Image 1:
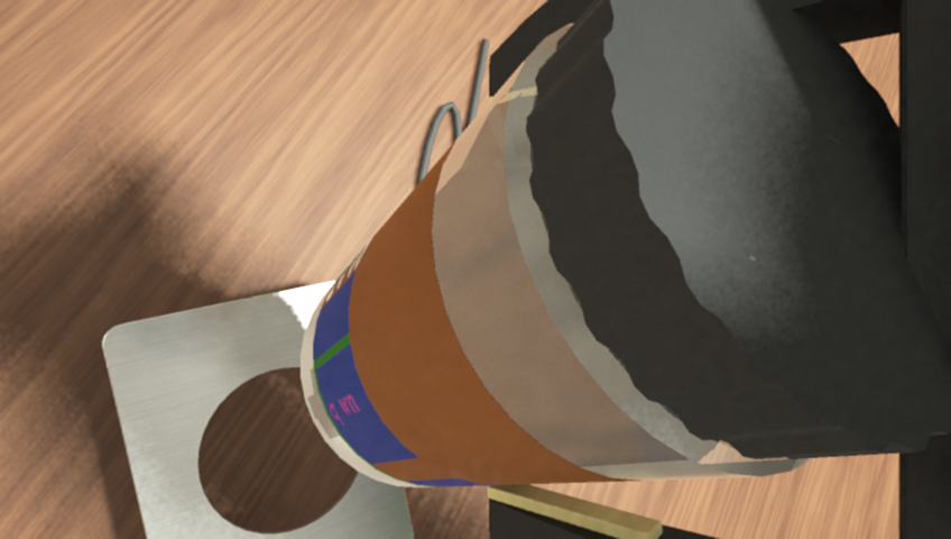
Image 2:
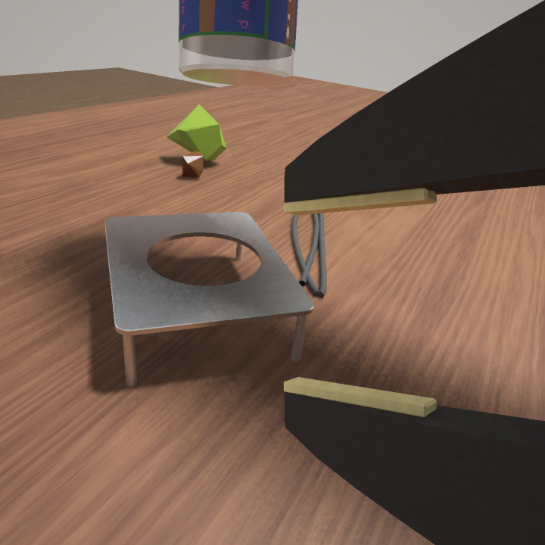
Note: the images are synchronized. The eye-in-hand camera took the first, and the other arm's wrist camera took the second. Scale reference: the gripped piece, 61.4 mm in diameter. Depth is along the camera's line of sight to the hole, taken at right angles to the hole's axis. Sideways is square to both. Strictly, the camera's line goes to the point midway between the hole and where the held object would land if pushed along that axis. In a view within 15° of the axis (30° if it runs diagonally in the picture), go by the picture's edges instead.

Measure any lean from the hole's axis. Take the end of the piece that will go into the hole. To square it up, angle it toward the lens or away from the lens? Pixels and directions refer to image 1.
Toward the lens
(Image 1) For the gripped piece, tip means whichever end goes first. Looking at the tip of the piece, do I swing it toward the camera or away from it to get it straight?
Toward
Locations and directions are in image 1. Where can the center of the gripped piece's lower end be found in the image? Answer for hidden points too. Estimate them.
(415, 365)
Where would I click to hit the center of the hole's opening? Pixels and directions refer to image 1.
(287, 448)
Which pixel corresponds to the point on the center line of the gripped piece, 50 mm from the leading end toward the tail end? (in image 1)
(514, 315)
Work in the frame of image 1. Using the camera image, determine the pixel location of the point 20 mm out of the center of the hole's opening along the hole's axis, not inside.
(299, 460)
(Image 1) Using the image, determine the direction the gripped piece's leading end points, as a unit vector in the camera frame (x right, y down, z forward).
[-0.48, 0.33, 0.81]
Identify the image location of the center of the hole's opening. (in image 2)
(204, 256)
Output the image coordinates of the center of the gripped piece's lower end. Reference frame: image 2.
(236, 78)
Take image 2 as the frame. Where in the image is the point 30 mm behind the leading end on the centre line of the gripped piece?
(238, 17)
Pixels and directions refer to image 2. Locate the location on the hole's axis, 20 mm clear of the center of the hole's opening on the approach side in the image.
(205, 223)
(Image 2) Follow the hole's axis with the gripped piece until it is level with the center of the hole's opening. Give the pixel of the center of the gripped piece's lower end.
(227, 228)
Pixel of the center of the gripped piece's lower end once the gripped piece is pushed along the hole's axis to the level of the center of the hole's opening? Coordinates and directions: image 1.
(324, 348)
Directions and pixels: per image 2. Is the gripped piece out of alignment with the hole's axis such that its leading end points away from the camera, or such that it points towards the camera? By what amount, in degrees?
towards, 15°
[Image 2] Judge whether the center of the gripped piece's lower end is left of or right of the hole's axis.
right
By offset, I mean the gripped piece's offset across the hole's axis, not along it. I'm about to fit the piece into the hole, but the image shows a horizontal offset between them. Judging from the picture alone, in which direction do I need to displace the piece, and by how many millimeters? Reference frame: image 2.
Left, 13 mm.
